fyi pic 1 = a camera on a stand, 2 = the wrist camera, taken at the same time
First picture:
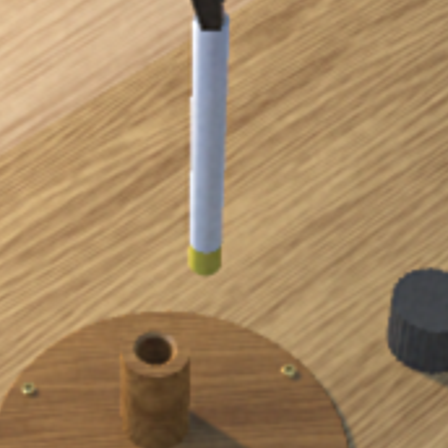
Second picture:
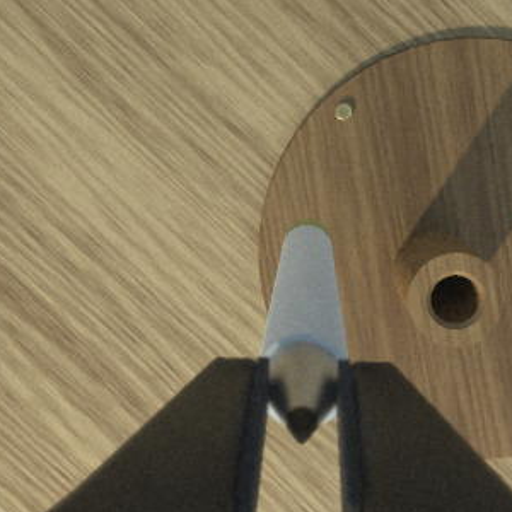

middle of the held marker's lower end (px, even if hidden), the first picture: (205, 265)
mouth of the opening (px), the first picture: (155, 348)
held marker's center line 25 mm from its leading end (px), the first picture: (206, 221)
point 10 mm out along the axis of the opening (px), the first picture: (155, 331)
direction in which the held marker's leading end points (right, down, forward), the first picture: [0.06, 0.77, 0.64]
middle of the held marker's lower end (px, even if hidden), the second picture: (307, 241)
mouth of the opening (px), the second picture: (455, 300)
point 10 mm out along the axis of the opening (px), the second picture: (462, 308)
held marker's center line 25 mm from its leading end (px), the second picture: (306, 255)
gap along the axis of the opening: 0.19 cm
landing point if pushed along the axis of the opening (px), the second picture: (307, 240)
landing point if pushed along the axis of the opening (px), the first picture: (205, 268)

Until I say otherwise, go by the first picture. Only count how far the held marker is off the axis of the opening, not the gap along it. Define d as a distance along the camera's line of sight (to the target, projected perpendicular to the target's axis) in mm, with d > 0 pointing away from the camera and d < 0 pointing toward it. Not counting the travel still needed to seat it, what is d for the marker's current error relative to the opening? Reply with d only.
39.9

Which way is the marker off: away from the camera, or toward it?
away

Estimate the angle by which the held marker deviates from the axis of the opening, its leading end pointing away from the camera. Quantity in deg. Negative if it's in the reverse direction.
0
